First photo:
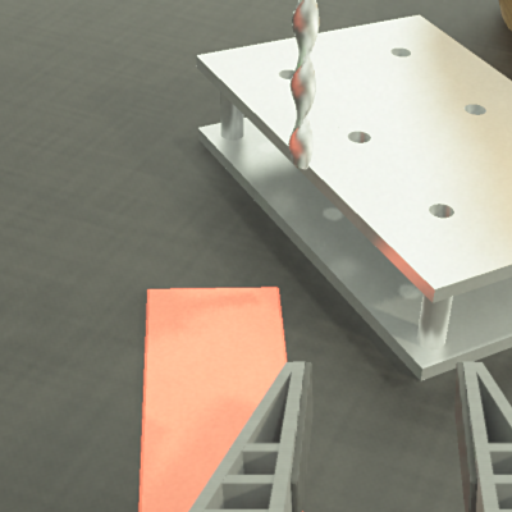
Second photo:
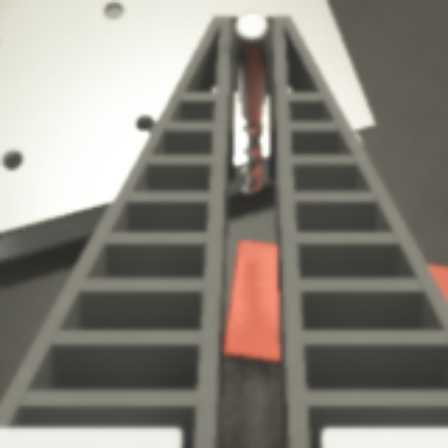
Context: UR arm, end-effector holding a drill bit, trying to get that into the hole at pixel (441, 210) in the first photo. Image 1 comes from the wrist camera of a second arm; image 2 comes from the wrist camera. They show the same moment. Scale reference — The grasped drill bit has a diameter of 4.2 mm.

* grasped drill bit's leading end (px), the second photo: (252, 187)
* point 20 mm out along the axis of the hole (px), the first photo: (456, 108)
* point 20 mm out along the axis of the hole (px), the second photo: (275, 46)
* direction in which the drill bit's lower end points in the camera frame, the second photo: [0.00, 0.48, 0.88]
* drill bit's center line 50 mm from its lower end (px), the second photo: (252, 80)
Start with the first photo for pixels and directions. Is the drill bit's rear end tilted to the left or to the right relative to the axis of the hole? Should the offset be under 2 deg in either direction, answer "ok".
ok
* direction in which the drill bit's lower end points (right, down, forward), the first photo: [-0.08, 0.77, 0.63]
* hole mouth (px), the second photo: (271, 88)
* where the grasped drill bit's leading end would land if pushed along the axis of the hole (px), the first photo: (298, 207)
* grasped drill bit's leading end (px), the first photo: (300, 163)
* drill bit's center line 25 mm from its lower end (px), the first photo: (305, 19)
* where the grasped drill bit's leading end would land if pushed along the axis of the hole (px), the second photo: (251, 201)
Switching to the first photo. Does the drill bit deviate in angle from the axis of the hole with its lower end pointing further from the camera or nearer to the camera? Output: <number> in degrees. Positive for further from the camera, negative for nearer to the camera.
-1
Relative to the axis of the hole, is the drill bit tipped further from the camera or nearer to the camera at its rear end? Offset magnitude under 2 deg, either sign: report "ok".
ok
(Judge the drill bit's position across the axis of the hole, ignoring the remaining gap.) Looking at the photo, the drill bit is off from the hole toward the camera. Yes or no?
Yes
